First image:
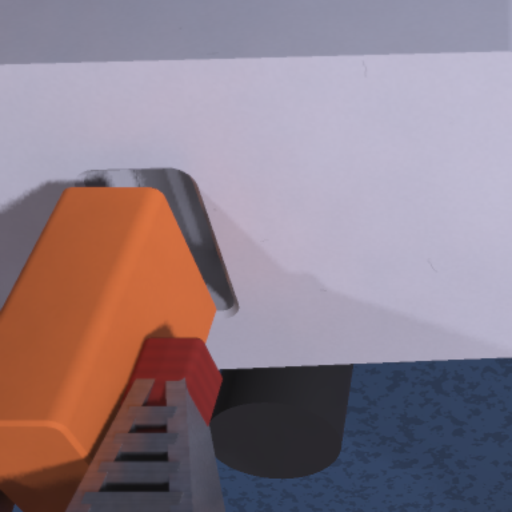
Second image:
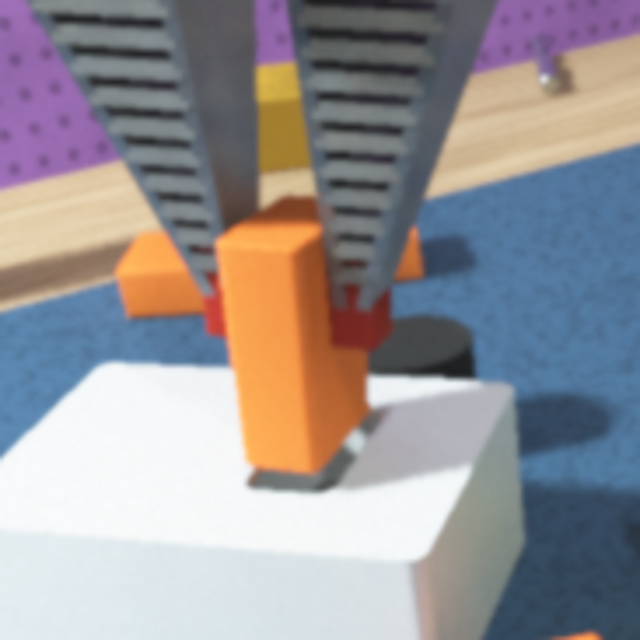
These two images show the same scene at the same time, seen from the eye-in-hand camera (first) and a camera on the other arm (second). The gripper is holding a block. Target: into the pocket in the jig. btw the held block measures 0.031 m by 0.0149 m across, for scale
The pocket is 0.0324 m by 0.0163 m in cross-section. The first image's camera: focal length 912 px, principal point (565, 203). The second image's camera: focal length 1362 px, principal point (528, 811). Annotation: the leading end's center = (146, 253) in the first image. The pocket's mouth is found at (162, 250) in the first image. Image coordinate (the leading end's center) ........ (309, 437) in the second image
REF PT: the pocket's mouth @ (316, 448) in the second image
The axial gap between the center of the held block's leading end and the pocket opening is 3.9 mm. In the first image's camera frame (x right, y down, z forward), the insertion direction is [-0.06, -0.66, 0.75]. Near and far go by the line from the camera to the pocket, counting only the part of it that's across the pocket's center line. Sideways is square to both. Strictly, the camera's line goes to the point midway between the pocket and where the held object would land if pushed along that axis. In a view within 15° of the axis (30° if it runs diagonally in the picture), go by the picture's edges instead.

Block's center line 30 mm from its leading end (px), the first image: (76, 424)
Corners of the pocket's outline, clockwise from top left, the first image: (76, 175), (186, 172), (236, 314), (141, 318)
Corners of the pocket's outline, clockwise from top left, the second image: (305, 407), (382, 411), (327, 493), (244, 487)
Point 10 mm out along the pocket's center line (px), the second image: (307, 399)
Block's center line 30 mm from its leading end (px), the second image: (294, 272)
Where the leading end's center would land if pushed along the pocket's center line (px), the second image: (313, 456)
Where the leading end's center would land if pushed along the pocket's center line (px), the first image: (153, 236)
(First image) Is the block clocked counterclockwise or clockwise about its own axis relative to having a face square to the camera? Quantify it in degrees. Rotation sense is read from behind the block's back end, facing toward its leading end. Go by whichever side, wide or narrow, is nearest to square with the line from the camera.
Counterclockwise, 31°
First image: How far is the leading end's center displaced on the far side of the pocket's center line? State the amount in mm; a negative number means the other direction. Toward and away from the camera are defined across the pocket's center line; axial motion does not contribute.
-2
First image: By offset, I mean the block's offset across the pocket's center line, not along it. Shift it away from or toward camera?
Away
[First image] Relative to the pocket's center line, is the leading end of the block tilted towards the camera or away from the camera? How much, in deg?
Towards, 6°
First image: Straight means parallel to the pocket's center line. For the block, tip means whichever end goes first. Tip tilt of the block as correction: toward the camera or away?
As correction, the tip should be tilted 6° away from the camera.
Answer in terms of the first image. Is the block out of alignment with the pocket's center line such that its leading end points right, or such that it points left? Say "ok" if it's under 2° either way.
ok
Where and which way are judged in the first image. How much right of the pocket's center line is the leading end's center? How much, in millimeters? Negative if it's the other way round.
-2
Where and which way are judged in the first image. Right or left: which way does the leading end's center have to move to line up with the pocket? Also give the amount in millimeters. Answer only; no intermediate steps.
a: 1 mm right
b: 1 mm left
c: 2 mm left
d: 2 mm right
d
